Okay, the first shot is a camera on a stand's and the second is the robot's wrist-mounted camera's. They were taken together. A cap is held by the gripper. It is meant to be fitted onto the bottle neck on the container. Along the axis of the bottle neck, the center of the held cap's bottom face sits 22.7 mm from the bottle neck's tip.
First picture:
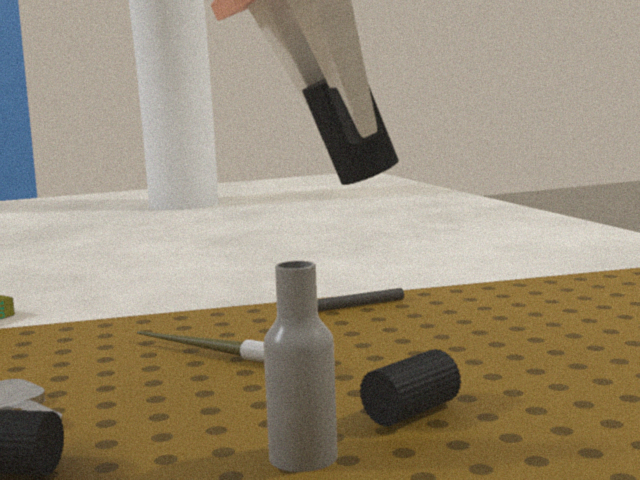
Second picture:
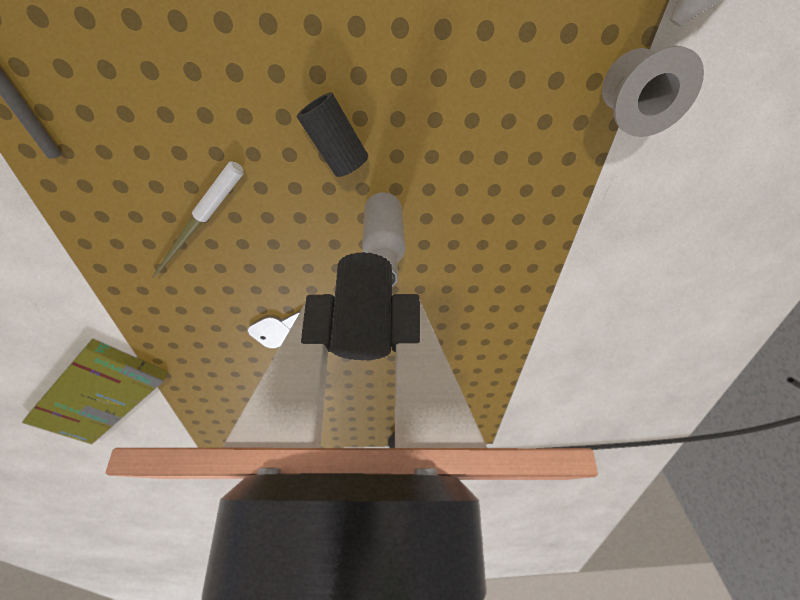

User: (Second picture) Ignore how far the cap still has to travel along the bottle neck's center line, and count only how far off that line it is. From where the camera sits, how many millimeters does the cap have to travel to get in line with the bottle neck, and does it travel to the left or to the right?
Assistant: 6.9 mm, to the right
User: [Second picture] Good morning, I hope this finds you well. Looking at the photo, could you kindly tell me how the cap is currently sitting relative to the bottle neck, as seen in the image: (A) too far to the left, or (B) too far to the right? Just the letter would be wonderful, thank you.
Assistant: A
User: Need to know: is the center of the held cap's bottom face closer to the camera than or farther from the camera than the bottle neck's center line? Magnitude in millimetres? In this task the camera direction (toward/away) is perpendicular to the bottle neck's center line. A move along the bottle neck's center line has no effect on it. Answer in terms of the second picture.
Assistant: 23.1 mm closer
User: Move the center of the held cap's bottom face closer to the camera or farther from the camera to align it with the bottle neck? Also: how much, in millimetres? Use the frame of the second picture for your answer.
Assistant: 23.1 mm farther
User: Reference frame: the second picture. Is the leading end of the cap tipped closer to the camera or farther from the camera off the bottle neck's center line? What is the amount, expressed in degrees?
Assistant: 20.9° closer
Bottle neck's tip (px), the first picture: [295, 264]
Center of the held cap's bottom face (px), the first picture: [369, 172]
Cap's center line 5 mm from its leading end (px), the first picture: [363, 155]
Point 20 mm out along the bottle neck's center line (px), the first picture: [292, 190]
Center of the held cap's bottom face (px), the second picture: [365, 267]
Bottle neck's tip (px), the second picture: [384, 278]
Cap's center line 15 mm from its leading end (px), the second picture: [362, 310]
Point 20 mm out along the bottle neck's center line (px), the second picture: [385, 313]
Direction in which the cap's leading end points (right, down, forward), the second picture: [0.00, -0.89, 0.45]
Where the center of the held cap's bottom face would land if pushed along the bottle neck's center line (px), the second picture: [366, 228]
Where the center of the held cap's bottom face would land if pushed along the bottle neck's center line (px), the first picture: [371, 253]
